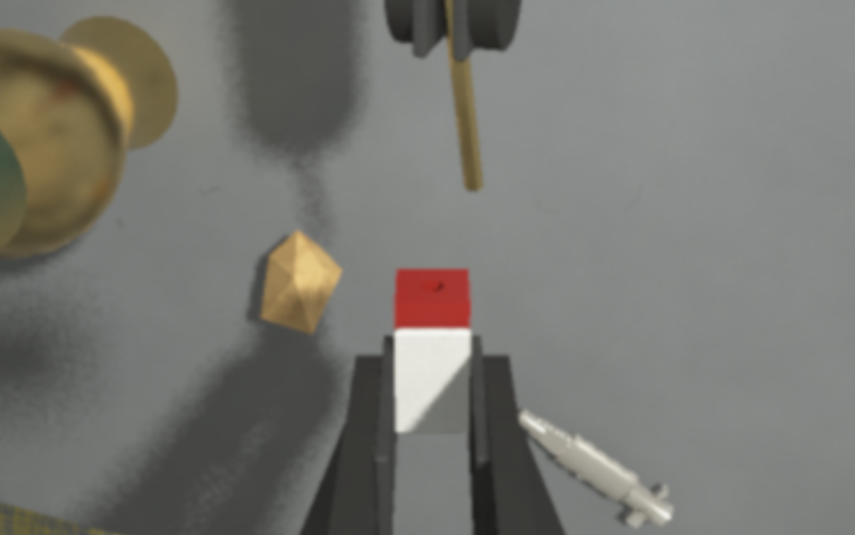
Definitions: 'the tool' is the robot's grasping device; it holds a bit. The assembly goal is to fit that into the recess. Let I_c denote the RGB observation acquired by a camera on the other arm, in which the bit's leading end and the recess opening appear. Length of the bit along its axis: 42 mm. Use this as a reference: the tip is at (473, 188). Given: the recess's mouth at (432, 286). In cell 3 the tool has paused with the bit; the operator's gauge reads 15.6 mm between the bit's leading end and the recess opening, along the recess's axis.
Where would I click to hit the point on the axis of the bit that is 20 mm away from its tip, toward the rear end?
(461, 80)

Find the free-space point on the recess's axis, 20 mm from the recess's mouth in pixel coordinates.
(432, 182)

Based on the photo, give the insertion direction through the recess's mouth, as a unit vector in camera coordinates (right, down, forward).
[0.00, 0.88, 0.47]

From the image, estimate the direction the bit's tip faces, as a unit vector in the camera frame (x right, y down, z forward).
[0.12, 0.88, 0.46]

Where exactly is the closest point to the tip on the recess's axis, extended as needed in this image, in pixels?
(432, 206)

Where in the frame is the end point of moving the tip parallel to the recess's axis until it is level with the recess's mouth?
(472, 266)

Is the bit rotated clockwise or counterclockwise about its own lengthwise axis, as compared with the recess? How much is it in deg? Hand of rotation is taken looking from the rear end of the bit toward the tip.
Hard to tell from this view: somewhere between 46 deg clockwise and 8 deg counterclockwise. A closer look or another angle would help.

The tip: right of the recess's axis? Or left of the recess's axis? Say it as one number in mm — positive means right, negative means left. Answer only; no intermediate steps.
+7

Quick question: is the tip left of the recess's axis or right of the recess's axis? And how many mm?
Right, 7 mm

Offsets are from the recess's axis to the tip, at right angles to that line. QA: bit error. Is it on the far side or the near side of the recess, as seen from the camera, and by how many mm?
Far side, 8 mm

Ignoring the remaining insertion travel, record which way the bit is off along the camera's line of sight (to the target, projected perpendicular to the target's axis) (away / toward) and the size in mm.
Away, 8 mm

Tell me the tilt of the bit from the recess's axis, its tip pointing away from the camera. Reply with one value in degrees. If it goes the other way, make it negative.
0

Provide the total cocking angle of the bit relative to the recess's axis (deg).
7 deg
